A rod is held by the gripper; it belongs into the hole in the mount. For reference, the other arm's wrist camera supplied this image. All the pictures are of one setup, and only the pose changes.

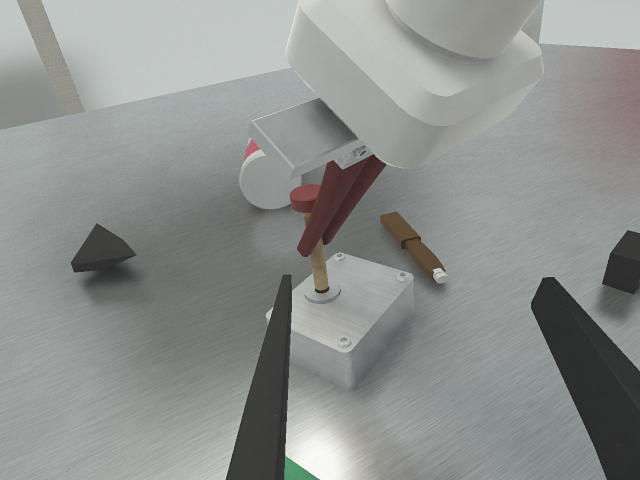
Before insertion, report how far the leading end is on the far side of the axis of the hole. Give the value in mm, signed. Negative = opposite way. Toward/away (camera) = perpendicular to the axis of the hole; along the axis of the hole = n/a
0.0
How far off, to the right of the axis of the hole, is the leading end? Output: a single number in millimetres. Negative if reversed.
0.0
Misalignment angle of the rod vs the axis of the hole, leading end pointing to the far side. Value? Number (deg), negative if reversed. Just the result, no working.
0
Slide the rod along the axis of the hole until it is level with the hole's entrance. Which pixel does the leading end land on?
(322, 288)
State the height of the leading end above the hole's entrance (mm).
2.0 mm

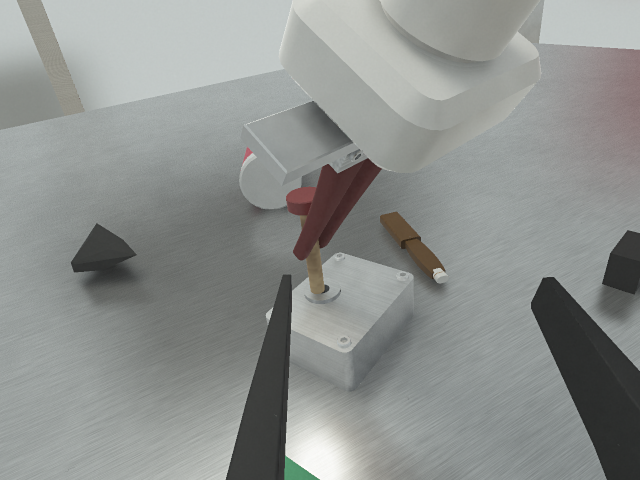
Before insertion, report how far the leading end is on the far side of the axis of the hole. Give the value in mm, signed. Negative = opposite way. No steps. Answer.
-2.6
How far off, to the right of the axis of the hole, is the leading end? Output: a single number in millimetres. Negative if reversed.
-2.5
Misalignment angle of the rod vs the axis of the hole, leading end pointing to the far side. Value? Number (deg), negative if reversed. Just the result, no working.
-1
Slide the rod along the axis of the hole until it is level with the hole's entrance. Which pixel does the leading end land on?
(318, 292)
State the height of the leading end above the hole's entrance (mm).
1.9 mm
